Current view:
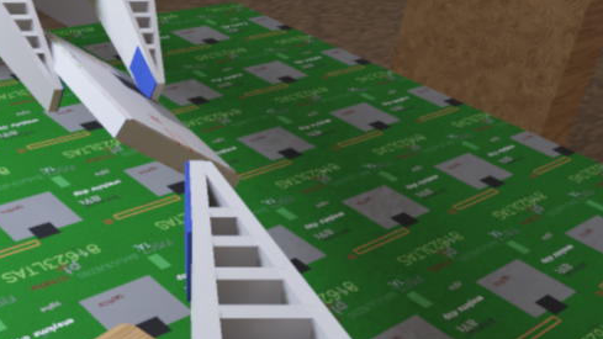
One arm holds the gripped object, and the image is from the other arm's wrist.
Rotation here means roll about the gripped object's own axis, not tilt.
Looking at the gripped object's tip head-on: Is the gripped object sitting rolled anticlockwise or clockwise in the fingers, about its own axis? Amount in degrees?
Clockwise, 28°
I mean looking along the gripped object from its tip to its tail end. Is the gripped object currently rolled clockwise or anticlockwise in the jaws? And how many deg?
Clockwise, 28°
